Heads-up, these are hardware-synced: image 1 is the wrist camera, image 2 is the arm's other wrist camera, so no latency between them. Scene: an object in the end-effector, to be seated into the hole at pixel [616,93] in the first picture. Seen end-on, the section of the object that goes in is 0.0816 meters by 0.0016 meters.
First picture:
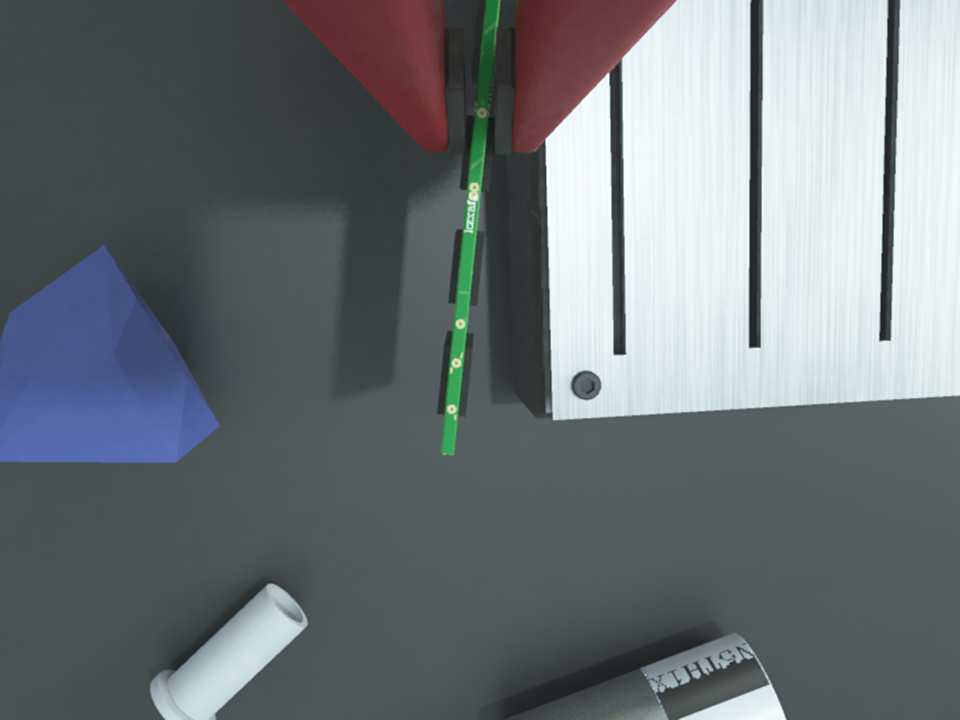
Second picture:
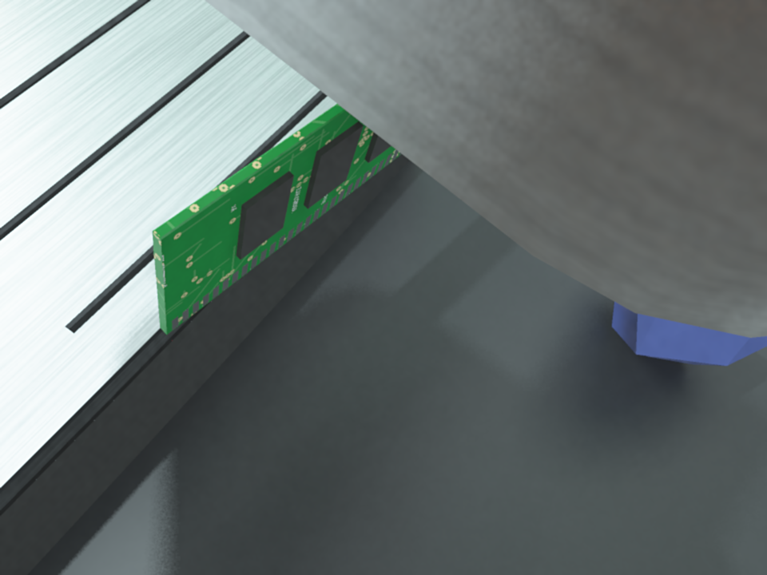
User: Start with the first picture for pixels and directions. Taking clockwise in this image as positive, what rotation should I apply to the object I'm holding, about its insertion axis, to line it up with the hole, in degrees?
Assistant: -8°
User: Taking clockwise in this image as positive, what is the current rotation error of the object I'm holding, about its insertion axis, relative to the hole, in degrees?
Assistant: +8°
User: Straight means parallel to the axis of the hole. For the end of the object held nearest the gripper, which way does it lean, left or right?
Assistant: left
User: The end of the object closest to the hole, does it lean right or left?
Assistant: It leans right.
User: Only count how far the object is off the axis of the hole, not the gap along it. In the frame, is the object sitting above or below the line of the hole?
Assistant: Below
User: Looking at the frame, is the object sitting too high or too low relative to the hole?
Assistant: Too low
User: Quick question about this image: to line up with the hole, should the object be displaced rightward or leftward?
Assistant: It should be displaced rightward.
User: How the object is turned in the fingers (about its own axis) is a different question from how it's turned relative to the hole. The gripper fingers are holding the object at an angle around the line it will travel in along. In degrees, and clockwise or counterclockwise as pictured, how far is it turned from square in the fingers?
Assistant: 6 degrees, clockwise
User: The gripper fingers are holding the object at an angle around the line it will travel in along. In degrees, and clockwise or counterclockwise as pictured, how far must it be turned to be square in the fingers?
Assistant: 6 degrees, counterclockwise
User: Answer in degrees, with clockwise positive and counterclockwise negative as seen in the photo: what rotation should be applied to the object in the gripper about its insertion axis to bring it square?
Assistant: -6°
